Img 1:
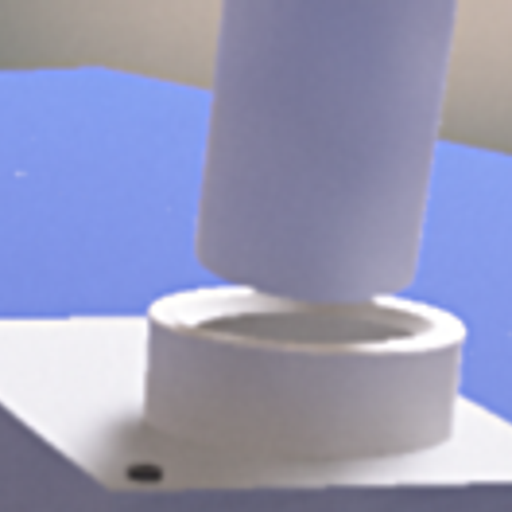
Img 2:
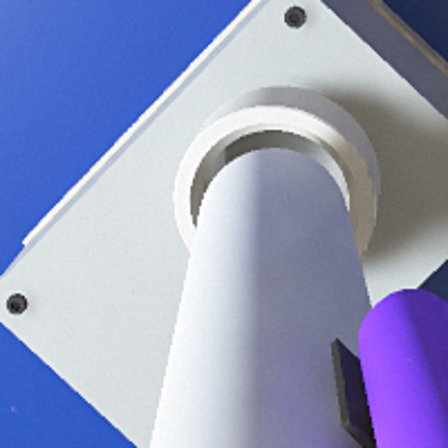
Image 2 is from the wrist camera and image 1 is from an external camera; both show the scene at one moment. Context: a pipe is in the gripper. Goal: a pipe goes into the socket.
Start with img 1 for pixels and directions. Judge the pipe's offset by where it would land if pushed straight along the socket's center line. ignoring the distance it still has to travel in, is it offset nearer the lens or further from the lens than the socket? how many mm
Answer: nearer the lens, 0.7 mm
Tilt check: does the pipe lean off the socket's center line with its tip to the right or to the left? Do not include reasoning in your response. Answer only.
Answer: left
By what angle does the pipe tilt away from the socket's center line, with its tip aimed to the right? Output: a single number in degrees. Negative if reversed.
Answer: -3.3
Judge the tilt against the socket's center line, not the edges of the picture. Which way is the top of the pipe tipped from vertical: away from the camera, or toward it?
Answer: toward
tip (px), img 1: [304, 260]
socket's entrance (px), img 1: [305, 317]
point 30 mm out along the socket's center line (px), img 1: [326, 53]
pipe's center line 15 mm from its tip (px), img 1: [321, 134]
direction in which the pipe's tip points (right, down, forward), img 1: [-0.07, 0.83, 0.55]
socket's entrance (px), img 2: [274, 205]
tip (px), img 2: [273, 222]
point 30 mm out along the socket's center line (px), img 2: [247, 280]
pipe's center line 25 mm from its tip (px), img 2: [274, 267]
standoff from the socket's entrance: 6.8 mm
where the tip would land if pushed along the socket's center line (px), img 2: [279, 207]
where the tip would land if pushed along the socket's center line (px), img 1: [299, 318]
